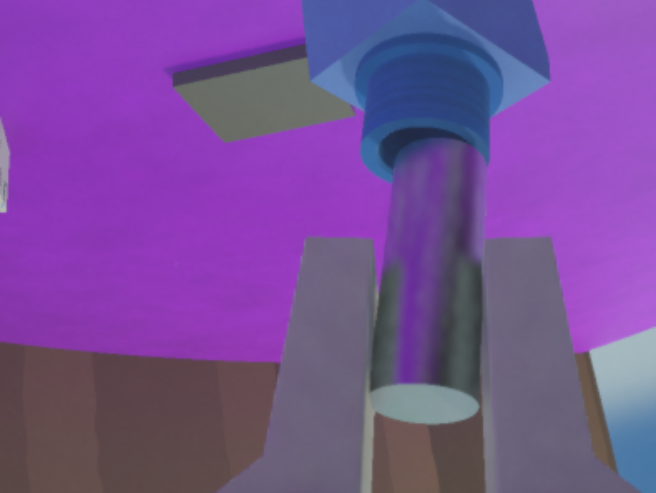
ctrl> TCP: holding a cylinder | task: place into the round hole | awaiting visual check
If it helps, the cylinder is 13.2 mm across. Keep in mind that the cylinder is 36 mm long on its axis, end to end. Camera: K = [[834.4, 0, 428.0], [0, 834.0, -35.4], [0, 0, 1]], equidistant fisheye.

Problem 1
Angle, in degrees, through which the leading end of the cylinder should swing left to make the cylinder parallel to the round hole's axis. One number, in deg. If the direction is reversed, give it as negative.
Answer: +1.4
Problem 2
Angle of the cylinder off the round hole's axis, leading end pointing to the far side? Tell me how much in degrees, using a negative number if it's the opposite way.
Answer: +4.5
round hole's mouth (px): (424, 156)
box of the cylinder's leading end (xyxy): [394, 137, 486, 193]
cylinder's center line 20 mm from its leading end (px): (431, 288)
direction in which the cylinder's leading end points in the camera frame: [0.07, -0.62, 0.78]
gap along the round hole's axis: 2 mm
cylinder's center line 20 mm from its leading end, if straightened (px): (434, 293)
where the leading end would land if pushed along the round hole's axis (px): (440, 157)
